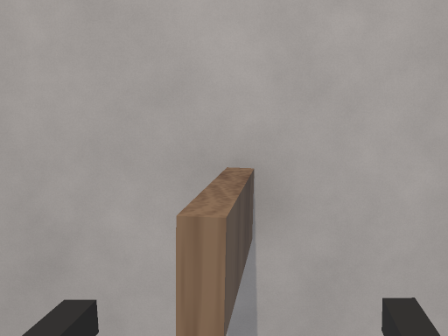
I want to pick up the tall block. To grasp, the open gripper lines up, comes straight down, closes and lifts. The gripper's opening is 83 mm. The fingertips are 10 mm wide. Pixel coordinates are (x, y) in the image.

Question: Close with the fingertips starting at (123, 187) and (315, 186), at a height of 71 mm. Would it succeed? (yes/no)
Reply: yes
